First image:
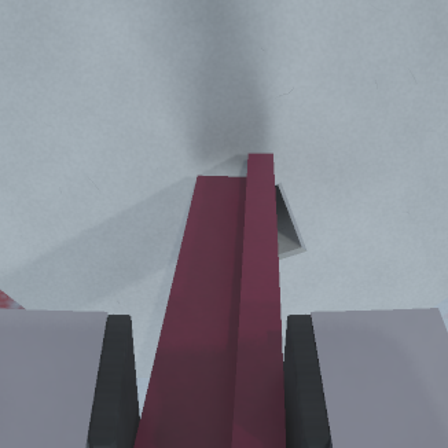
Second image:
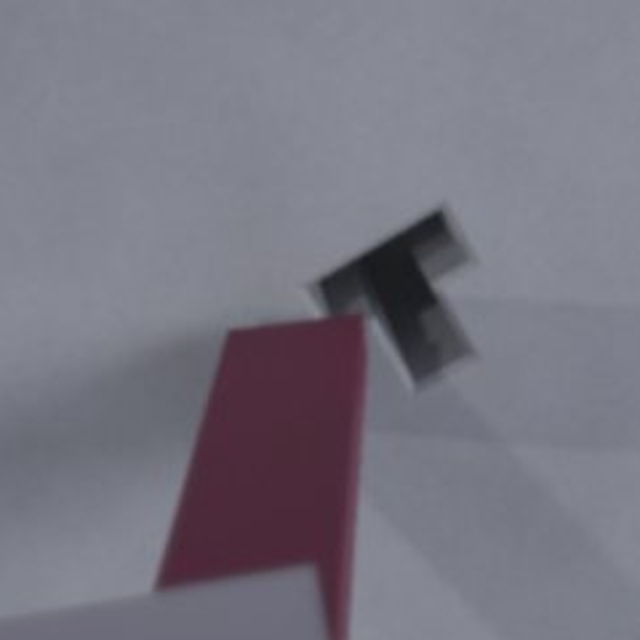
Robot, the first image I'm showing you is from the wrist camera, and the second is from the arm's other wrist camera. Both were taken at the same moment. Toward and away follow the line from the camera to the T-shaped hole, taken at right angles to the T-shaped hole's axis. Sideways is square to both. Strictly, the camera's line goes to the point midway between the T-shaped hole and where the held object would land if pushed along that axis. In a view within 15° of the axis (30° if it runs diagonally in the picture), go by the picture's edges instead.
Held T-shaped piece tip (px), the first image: (234, 188)
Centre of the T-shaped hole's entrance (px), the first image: (252, 230)
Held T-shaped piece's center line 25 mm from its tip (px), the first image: (229, 242)
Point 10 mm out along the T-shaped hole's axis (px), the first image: (255, 259)
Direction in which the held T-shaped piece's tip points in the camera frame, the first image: [0.06, -0.32, 0.95]
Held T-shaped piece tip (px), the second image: (304, 381)
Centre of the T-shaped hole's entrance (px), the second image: (408, 312)
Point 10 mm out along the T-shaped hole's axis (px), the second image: (424, 345)
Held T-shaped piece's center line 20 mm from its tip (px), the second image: (289, 478)
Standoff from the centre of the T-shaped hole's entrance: 3.8 mm
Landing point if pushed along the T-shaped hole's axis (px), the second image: (301, 368)
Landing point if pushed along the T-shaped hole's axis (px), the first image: (234, 178)
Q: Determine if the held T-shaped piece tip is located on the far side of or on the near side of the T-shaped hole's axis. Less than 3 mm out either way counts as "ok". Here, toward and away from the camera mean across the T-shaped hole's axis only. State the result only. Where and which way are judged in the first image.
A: Near side
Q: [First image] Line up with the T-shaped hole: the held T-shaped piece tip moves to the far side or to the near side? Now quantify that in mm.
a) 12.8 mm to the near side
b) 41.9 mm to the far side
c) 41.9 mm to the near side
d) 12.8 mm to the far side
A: d
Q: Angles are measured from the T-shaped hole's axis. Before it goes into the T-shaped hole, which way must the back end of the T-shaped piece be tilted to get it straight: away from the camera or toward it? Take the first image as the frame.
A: The back end must be tilted 10° away from the camera.
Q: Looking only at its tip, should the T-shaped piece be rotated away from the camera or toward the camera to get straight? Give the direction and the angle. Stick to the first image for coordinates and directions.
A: Toward the camera, 10°
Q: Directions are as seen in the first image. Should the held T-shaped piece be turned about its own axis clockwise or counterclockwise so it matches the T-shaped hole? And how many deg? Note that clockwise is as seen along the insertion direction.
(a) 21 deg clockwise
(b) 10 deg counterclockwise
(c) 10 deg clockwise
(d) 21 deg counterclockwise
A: d
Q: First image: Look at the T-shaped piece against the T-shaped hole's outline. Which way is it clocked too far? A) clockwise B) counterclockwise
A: A
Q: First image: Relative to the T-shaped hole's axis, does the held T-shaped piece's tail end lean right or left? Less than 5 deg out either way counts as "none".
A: none
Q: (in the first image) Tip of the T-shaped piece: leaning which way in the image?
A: Right
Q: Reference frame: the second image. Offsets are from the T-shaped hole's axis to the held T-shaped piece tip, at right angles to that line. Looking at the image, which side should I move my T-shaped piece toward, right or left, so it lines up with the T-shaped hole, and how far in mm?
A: Right, 13.0 mm
